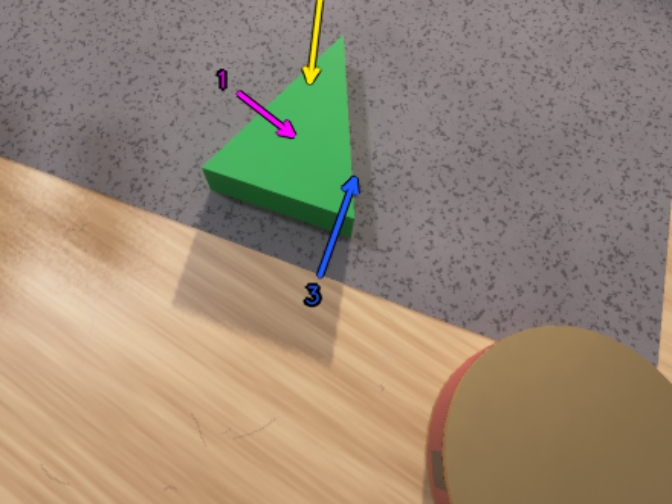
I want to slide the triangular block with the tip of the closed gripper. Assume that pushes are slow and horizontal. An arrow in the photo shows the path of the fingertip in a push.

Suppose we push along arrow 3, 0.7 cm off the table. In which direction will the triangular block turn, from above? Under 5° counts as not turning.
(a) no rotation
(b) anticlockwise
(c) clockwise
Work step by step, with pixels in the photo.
The push goes from (320, 275) to (354, 179).
In the photo, it goes mostly up.
The center of mass is at (301, 146). Projected to the push's height, it's at (301, 151).
The push's line passes right of the center of mass.
Pushing up, right of the center of mass, turns it counterclockwise.
Answer: b
